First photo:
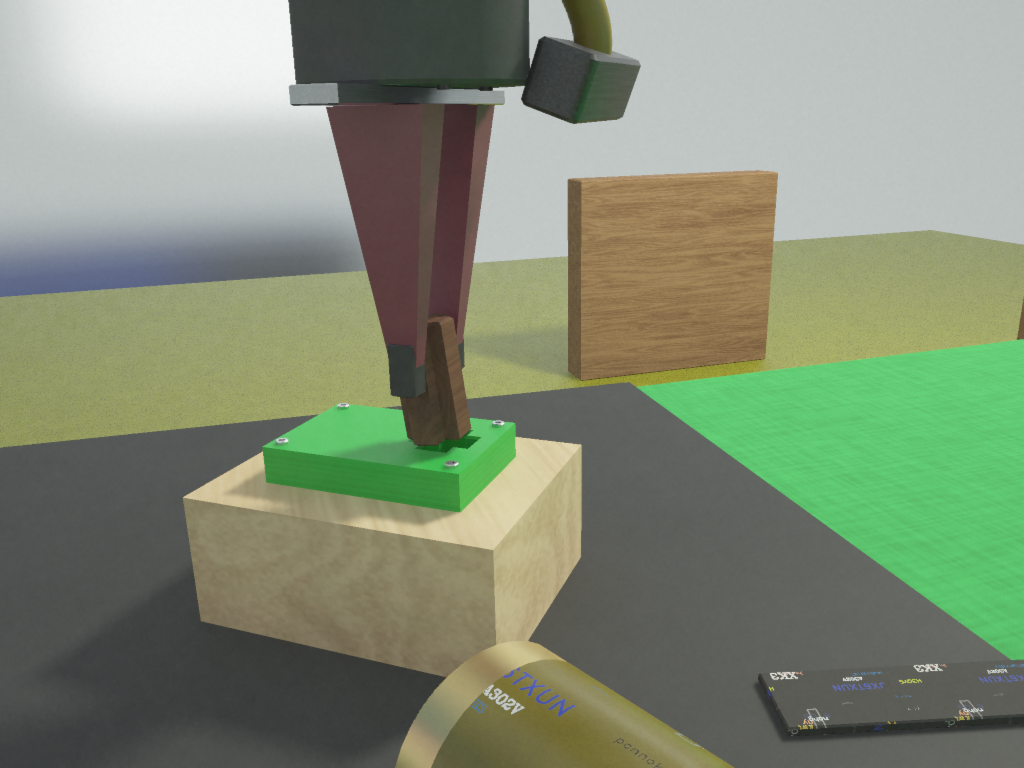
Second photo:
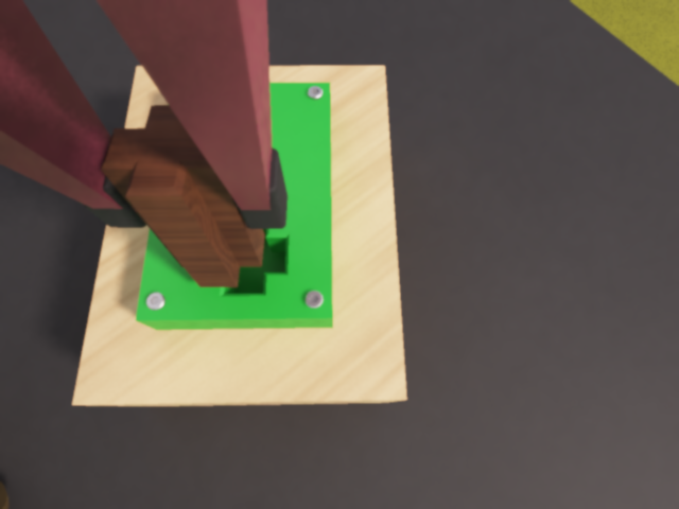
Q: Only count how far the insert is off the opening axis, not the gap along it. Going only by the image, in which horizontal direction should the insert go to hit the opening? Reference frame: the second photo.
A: Rightward
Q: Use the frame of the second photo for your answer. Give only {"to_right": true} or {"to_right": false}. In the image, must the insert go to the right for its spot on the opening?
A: {"to_right": true}
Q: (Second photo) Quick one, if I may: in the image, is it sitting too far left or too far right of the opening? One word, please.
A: left
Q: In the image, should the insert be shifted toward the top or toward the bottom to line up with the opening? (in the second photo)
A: Toward the top
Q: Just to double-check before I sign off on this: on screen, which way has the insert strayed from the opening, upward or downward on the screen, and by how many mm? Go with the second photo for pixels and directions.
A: Downward, 0.7 mm
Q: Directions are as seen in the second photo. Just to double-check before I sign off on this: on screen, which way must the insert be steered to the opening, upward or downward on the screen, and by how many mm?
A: Upward, 0.7 mm
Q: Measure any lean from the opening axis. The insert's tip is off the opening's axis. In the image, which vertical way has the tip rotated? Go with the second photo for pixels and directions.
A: Down
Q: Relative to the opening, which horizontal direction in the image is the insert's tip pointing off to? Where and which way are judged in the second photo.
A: Right
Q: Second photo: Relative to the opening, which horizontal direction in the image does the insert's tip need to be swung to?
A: Left
